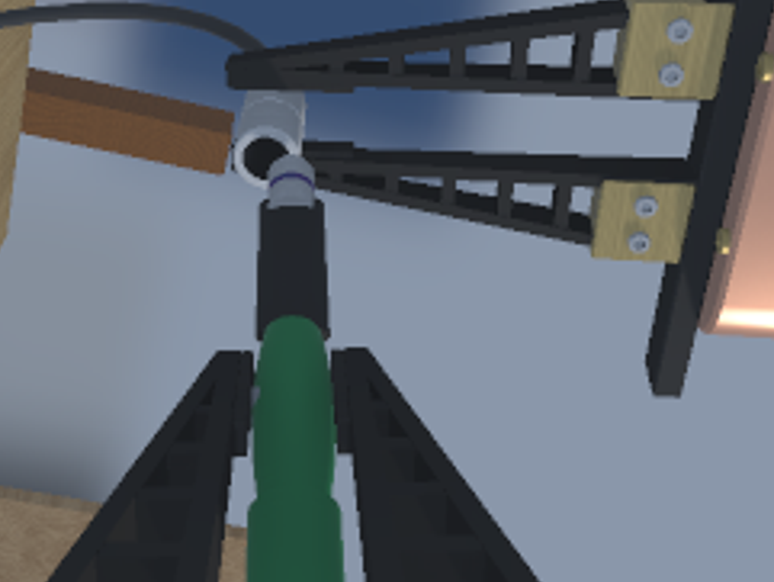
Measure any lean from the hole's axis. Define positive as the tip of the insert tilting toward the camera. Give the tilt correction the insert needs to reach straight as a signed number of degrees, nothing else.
-7
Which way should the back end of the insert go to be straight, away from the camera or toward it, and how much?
Toward the camera, 7 degrees.
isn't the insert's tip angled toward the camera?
yes
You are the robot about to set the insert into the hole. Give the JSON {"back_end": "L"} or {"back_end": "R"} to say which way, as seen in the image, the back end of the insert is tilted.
{"back_end": "R"}
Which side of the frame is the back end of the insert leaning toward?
Right
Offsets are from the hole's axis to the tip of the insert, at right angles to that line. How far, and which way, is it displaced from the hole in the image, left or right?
5 mm right
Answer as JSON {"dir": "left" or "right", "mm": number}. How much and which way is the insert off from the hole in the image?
{"dir": "right", "mm": 5}
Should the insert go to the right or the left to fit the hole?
It should go to the left.
